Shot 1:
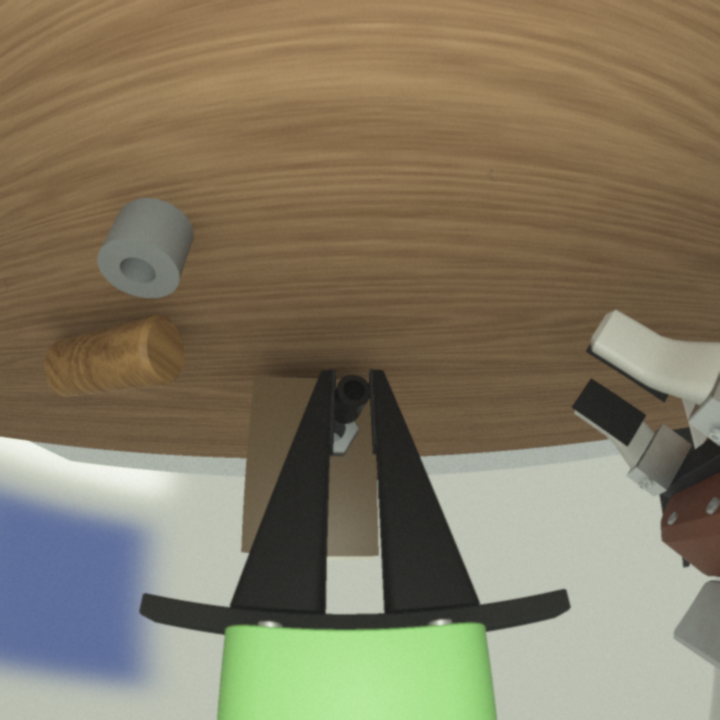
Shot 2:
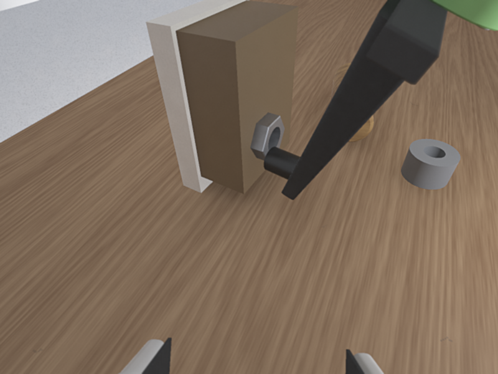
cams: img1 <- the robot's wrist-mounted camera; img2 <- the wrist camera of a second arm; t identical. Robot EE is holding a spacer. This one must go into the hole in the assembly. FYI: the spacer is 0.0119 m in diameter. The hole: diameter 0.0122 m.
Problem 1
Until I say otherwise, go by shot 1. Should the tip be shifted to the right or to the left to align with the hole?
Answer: left
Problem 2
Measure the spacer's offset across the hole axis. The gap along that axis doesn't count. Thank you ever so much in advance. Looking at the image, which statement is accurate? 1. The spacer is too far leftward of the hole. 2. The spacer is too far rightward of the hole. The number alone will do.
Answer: 2
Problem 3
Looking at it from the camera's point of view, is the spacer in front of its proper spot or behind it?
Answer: behind
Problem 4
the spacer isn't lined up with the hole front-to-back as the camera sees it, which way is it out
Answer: back, away from the camera
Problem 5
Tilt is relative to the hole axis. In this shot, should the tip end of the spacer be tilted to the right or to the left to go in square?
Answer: It should be tilted to the right.
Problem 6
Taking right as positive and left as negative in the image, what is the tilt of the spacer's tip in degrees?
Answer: -7°
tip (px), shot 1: [344, 409]
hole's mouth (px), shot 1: [329, 427]
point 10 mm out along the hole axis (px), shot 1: [330, 418]
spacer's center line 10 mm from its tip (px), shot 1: [349, 399]
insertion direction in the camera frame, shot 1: [-0.09, 0.47, 0.88]
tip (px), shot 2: [270, 158]
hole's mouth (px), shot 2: [274, 139]
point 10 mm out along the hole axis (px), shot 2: [293, 145]
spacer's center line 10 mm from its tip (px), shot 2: [288, 166]
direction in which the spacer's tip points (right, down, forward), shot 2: [-0.79, -0.39, 0.47]
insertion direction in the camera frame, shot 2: [-0.85, -0.34, 0.40]
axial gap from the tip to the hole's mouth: 1 mm
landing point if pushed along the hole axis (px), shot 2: [268, 157]
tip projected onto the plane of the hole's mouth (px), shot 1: [344, 410]
